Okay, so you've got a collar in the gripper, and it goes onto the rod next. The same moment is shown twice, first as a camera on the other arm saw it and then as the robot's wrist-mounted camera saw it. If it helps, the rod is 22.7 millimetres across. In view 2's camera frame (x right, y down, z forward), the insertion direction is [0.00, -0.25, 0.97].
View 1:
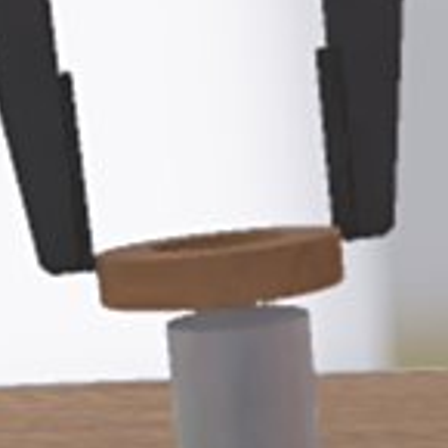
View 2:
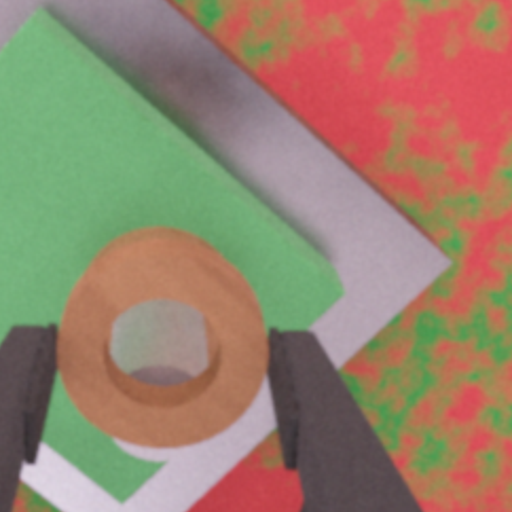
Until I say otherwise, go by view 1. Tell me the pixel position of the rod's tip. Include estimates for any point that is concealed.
(237, 317)
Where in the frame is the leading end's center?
(223, 291)
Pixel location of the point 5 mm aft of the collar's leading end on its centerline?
(219, 261)
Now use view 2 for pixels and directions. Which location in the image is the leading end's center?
(162, 334)
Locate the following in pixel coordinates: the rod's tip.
(158, 413)
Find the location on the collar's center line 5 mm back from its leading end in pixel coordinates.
(162, 346)
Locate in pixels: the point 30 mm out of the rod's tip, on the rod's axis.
(158, 508)
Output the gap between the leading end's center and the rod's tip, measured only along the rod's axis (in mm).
1 mm
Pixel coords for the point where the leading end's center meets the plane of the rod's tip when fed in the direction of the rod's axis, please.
(162, 331)
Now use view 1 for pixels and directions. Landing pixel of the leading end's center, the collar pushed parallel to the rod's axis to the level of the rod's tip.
(223, 299)
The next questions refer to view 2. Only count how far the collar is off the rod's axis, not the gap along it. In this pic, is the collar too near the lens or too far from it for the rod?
Too near
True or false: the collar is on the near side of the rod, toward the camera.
True
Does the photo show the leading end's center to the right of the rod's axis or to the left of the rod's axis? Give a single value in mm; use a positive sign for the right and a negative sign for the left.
1
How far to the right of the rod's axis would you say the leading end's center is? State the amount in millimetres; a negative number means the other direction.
1
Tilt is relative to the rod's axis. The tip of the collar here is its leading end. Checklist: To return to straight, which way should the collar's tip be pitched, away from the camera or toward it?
The tip should be pitched 2° toward the camera.
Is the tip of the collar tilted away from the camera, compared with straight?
Yes
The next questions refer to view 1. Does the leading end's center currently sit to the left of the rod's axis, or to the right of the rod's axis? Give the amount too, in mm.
Left, 2 mm
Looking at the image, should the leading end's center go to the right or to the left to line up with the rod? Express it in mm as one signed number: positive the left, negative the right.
-2
